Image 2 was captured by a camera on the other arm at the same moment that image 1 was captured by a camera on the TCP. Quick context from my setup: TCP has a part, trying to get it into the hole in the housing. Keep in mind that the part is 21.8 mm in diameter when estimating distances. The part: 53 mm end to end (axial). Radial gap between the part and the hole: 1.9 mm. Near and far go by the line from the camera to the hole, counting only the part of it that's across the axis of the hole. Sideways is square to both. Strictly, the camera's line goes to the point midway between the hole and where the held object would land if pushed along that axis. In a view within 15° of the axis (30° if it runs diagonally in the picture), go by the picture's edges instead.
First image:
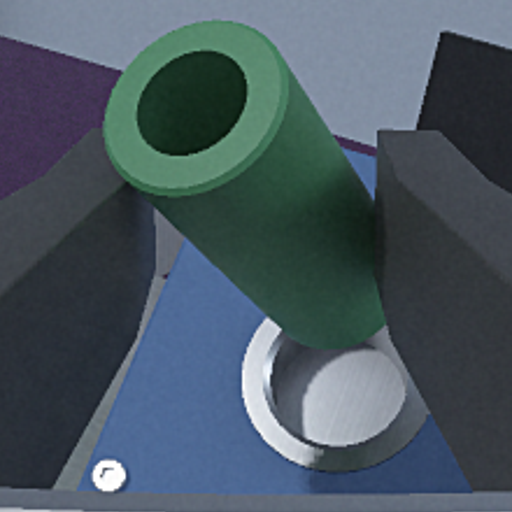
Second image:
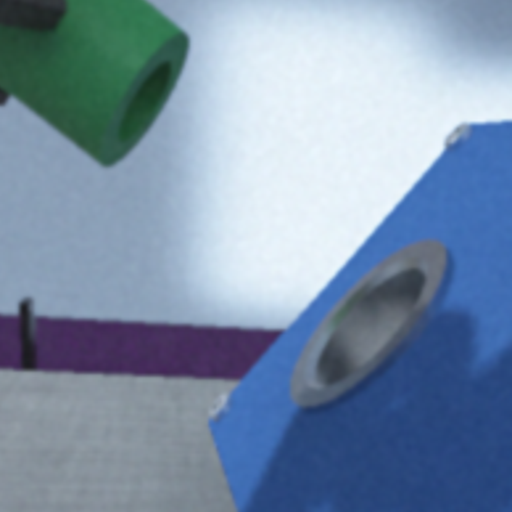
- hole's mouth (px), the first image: (338, 376)
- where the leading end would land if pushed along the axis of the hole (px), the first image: (344, 373)
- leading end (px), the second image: (145, 102)
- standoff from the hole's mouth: 47 mm
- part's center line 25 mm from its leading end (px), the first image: (278, 208)
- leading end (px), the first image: (335, 278)
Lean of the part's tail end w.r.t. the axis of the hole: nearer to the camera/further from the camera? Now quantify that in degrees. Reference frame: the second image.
14 degrees further
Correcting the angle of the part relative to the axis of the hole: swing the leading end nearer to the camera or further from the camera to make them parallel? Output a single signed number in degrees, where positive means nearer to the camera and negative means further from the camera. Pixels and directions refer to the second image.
-14
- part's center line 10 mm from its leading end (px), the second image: (86, 55)
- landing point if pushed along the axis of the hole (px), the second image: (368, 318)
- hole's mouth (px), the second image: (362, 321)
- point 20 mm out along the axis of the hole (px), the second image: (277, 239)
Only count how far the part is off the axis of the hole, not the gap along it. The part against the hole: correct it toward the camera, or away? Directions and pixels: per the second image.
away
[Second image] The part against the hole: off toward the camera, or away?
toward the camera
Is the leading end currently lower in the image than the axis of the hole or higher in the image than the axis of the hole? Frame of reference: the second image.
higher
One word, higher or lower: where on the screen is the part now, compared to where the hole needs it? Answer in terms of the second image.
higher
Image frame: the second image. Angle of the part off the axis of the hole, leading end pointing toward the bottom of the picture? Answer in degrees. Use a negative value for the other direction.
-6
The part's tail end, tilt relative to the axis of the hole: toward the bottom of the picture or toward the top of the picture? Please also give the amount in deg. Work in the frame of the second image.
6 degrees down
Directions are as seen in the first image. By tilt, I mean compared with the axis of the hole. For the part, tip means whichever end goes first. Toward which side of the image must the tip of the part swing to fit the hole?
Left
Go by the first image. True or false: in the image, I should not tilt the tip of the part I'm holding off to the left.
False
